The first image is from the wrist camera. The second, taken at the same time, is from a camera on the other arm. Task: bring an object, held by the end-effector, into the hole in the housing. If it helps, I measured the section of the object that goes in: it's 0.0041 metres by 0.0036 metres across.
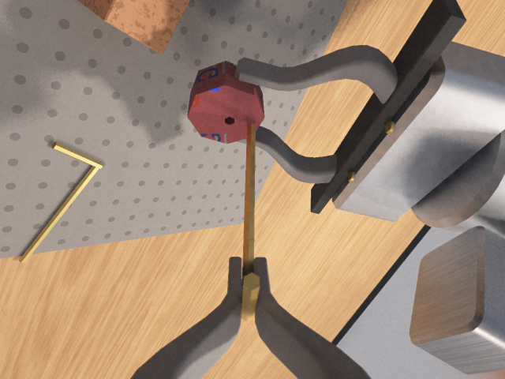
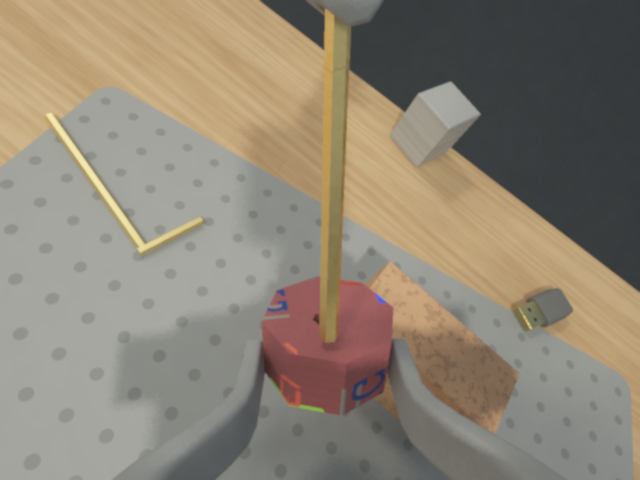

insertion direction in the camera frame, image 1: [-0.03, -0.81, 0.59]
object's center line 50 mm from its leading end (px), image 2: (335, 95)
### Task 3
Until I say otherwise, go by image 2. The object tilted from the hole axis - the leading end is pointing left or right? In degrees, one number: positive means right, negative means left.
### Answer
1
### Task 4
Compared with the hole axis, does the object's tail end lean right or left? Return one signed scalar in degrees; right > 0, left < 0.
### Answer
-1
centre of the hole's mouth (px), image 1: (229, 121)
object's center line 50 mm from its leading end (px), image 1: (248, 231)
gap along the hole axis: 2.3 mm
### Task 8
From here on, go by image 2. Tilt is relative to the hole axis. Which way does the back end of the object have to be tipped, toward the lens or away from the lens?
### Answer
Toward the lens
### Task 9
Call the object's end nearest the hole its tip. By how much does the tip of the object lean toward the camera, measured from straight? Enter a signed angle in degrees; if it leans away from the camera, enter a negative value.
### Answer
2°
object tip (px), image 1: (251, 126)
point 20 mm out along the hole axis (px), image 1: (229, 156)
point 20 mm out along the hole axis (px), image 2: (325, 245)
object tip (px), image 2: (328, 337)
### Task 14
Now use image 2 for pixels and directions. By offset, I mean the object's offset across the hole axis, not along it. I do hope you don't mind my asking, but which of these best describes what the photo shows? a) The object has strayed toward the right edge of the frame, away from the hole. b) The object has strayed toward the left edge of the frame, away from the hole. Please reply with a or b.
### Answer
a
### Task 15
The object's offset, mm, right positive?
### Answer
1.6 mm
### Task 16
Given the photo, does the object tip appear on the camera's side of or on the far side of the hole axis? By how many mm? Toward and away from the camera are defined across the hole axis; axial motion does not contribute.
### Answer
camera's side, 9.1 mm
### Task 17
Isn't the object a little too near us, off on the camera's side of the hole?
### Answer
Yes
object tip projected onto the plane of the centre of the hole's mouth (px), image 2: (328, 345)
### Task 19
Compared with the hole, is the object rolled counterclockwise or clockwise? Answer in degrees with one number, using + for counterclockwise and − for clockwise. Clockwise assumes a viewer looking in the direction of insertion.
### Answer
-1
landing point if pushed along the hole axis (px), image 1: (251, 122)
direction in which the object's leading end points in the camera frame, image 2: [-0.01, 0.90, 0.43]
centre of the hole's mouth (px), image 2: (322, 318)
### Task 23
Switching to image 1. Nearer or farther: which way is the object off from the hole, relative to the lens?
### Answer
Farther
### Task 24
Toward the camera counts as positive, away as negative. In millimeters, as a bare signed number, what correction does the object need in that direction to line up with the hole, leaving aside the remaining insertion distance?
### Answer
0.8
